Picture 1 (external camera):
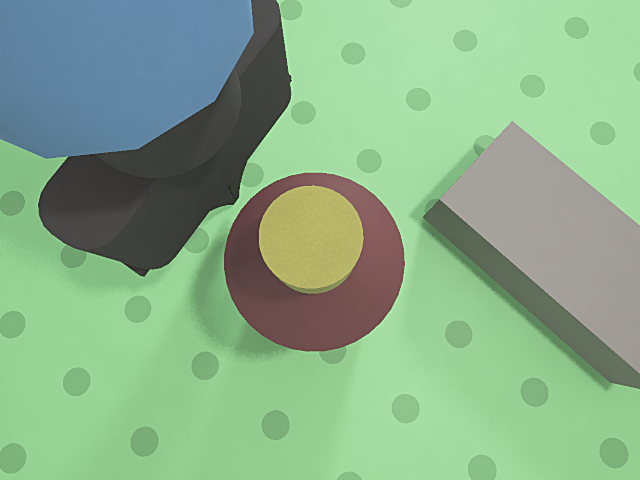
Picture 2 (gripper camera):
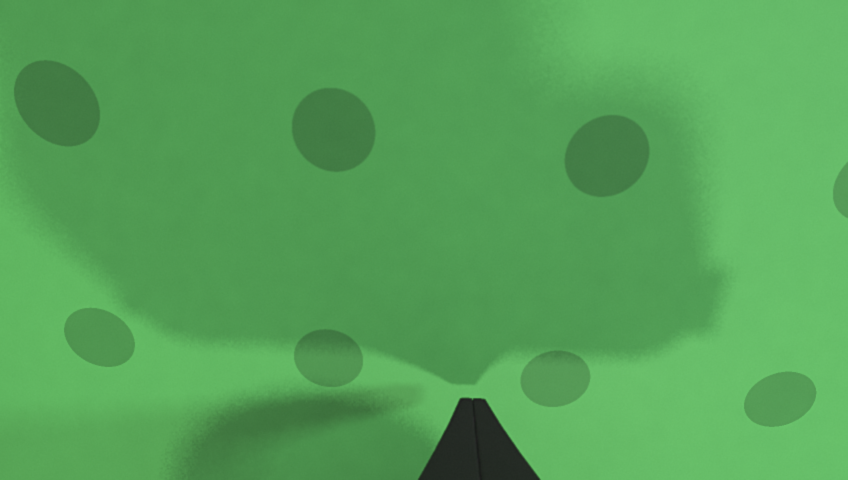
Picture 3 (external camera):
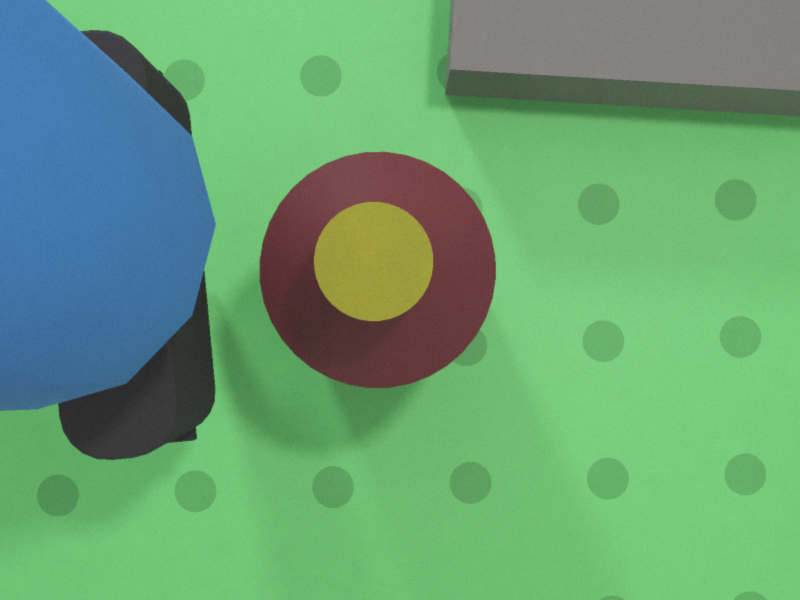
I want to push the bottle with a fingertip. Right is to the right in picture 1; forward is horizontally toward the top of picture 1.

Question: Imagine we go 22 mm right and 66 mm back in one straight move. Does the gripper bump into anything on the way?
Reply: Yes.
